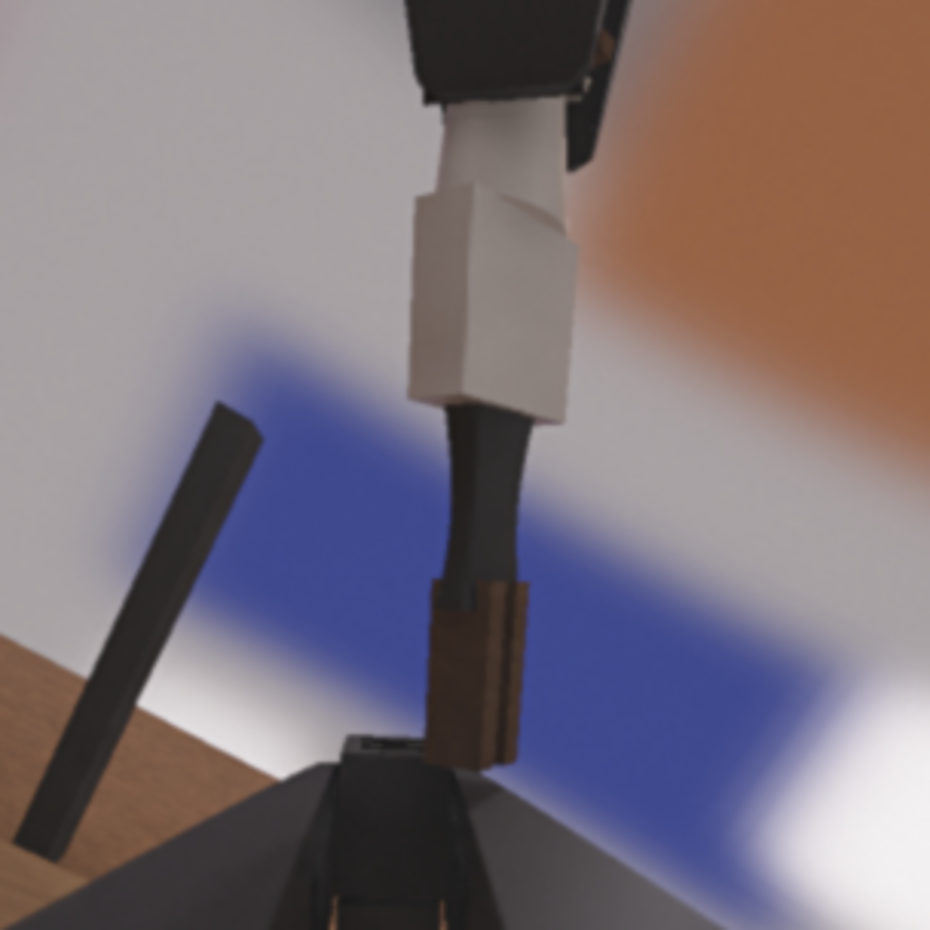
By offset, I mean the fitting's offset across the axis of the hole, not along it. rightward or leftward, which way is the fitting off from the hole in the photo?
rightward
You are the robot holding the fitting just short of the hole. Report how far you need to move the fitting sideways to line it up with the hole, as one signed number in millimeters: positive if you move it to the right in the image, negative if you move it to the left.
-8.8 mm
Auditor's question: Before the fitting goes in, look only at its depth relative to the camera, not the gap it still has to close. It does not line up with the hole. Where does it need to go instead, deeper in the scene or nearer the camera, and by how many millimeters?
Deeper in the scene, 10.5 mm
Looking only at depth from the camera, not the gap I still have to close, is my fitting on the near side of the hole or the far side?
It's on the near side.
